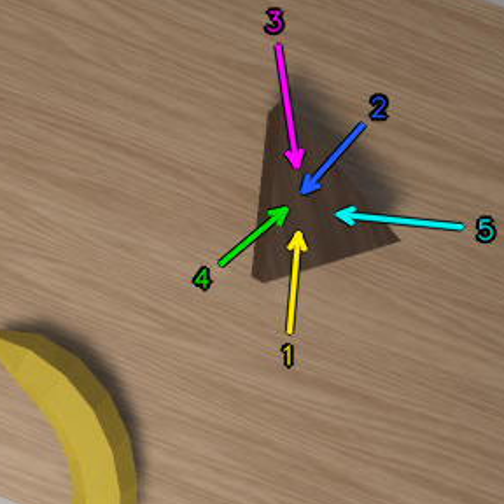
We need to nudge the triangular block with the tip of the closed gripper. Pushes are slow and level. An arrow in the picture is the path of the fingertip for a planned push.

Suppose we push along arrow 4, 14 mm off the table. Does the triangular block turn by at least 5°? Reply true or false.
false
